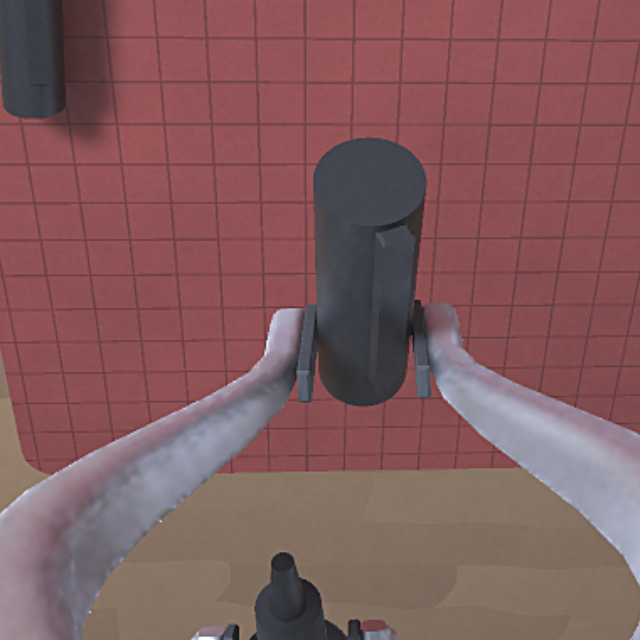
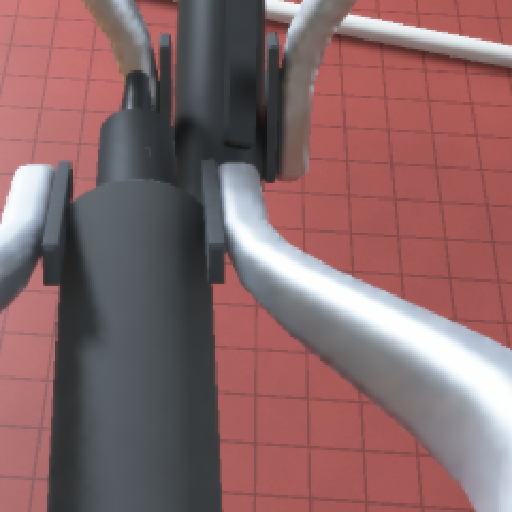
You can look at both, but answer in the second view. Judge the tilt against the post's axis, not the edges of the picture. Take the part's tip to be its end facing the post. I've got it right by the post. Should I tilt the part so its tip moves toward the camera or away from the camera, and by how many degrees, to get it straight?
Tip toward the camera, 18.4°

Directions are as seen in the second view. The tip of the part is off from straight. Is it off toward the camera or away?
away

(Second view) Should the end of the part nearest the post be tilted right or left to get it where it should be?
right

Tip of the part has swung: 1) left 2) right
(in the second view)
1

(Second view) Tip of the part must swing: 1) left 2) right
2

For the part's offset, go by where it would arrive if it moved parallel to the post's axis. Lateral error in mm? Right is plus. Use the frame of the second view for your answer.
11.2 mm

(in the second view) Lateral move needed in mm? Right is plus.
-11.2 mm

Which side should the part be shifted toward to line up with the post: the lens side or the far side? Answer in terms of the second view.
the lens side

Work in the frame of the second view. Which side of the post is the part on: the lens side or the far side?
the far side

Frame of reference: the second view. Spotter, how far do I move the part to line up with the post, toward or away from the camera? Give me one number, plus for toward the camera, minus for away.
+37.2 mm
